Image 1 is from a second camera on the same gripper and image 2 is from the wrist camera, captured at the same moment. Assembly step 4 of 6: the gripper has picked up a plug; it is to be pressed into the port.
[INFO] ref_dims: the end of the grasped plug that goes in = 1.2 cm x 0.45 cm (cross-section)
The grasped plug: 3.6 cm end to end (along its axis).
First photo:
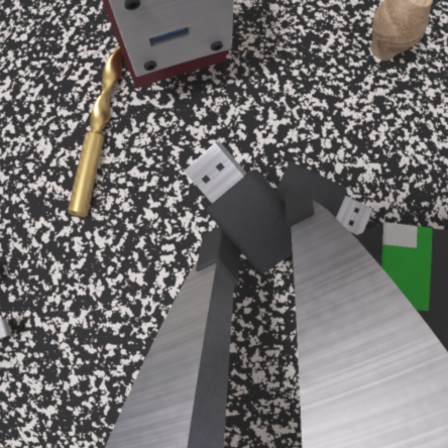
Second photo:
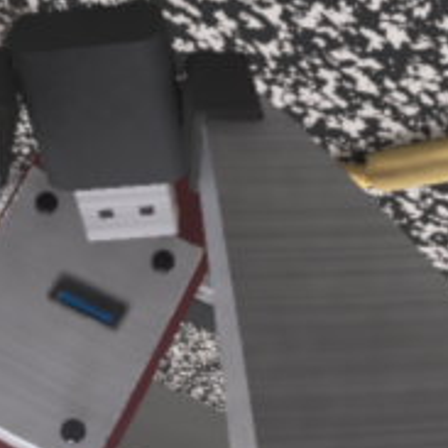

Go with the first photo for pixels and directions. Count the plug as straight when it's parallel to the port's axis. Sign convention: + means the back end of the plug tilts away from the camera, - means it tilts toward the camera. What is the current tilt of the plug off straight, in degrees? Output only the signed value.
+14.4
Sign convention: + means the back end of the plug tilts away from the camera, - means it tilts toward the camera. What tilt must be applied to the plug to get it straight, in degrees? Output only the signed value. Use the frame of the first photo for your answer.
-14.4
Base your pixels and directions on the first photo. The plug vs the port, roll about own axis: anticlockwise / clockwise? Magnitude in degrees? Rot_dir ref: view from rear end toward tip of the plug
25.4° anticlockwise
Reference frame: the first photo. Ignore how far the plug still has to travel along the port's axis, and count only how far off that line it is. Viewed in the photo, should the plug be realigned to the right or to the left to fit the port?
Right
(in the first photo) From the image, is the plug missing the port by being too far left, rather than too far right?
Yes
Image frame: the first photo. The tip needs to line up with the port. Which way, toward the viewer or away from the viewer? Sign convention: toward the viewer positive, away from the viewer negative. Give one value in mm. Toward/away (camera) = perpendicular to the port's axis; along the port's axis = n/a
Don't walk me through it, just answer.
2.7
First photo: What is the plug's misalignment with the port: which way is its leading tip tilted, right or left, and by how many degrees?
Left, 21.6 degrees
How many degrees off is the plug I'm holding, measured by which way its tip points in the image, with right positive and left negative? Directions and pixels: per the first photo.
-21.6°
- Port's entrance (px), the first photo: (169, 36)
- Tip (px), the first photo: (201, 155)
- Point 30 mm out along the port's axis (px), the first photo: (198, 122)
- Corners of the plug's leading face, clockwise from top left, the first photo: (183, 171), (215, 142), (219, 140), (188, 168)
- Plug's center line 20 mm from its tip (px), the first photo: (248, 211)
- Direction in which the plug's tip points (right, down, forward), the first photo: [-0.64, -0.75, -0.17]
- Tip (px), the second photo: (133, 225)
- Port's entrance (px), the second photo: (88, 301)
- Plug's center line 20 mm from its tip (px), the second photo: (108, 124)
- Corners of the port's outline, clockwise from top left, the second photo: (63, 273), (128, 306), (115, 330), (49, 296)
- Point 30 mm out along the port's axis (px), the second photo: (105, 254)
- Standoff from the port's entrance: 38.5 mm
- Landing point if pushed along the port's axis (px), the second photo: (106, 292)
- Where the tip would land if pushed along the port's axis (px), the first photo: (164, 43)
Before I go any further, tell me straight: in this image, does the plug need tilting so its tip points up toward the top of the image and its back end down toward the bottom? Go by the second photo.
Yes
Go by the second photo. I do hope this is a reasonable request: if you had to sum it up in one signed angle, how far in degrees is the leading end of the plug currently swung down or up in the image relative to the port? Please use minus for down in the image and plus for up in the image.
-21.2°
